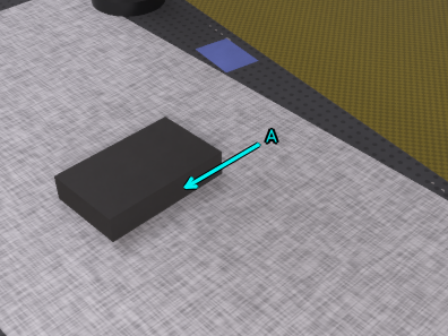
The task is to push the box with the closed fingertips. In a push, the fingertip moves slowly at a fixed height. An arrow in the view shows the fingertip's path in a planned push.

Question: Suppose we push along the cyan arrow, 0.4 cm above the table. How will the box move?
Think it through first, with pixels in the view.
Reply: The push goes from [258, 144] to [186, 187].
In the view, it goes mostly left.
The center of mass is at [141, 174]. Projected to the push's height, it's at [141, 181].
The push's line passes below the center of mass.
Pushing left, below the center of mass, turns it clockwise.
Answer: It slides, and turns clockwise by about 20° (seen from above).
